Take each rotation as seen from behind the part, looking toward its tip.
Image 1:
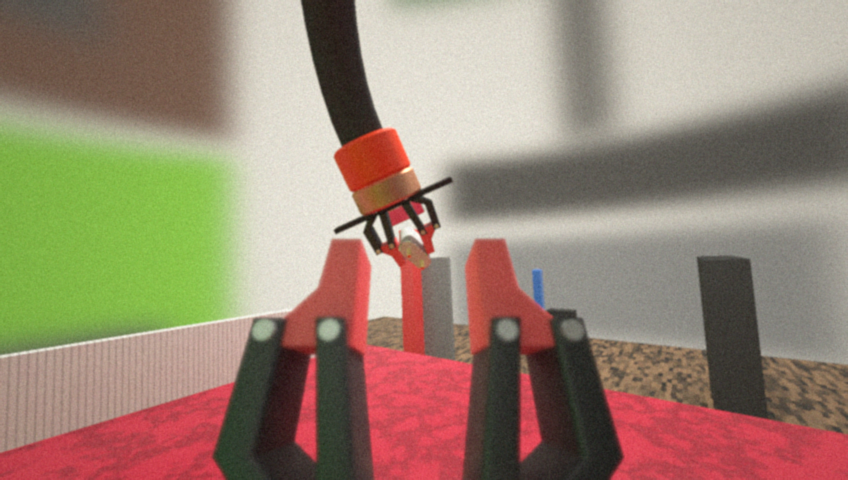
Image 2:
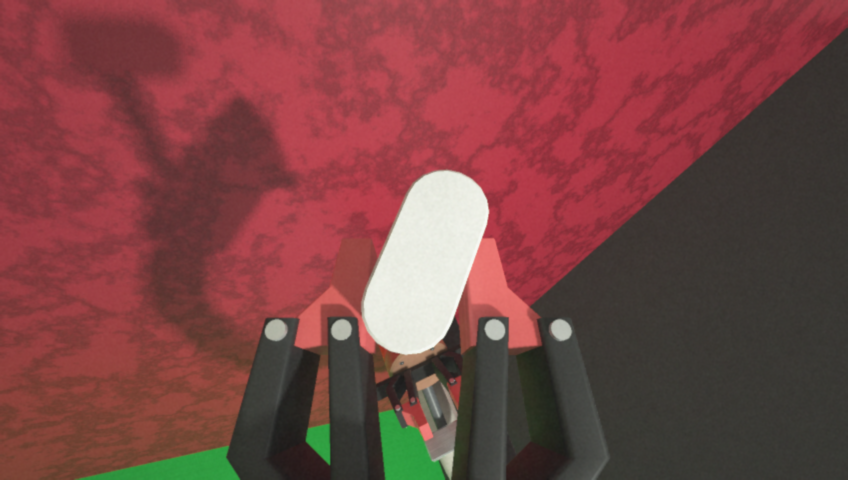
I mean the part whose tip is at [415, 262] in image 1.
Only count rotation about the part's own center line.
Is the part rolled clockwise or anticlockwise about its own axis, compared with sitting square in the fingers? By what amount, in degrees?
Clockwise, 22°
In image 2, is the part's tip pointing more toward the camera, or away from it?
Away
